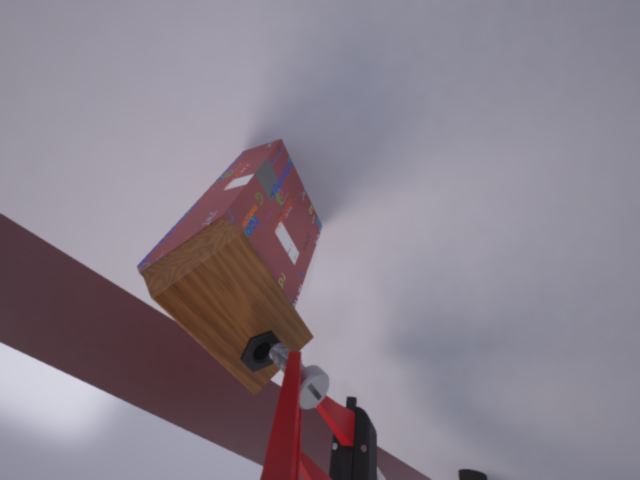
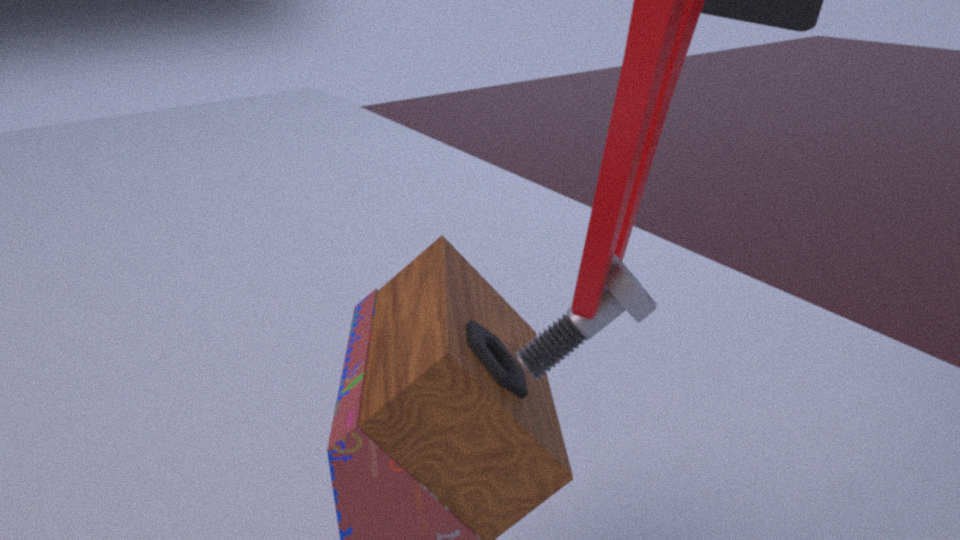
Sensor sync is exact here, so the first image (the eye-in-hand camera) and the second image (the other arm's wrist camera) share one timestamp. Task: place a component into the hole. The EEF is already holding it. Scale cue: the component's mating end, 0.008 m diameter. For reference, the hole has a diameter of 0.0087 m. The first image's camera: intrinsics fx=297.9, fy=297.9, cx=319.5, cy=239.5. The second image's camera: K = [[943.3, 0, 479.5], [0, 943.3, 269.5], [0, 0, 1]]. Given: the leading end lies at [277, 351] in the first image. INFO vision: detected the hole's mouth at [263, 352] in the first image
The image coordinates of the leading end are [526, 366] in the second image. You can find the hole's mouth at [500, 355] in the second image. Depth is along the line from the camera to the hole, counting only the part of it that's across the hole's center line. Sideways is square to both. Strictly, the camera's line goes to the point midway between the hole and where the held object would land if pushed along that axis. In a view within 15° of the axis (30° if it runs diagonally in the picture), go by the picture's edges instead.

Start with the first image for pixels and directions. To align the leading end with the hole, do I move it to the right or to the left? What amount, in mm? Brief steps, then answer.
Leading end at [277, 351], hole at [263, 352]
Gap along the axis ≈ 2.9 mm
Pushed straight in, it lands at [273, 347]
Its miss has a component of 11.5 px to the right
Scale that way ≈ 2.36 px/mm
Offset = 11.5 / 2.36 = 4.9 mm
Answer: Left, 4.9 mm
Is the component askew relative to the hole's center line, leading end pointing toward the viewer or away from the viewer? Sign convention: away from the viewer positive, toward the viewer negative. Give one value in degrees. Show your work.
Leading end at [277, 351]
20 mm back along its center line: [300, 376]
If it were straight, that would be at [301, 379]
The difference has a component of 1.7 px toward the viewer
At about 1.59 px/mm, that's 1.7 / 1.59 = 1.1 mm
Its back end leans asin(1.1 / 20) = 3° that way, so its leading end points away from the viewer
Answer: 3
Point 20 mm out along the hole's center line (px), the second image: [572, 296]
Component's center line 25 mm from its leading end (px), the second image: [618, 292]
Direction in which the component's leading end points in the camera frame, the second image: [-0.76, 0.63, 0.14]
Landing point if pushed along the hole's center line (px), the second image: [516, 374]
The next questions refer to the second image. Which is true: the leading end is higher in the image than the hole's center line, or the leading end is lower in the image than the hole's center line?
Lower
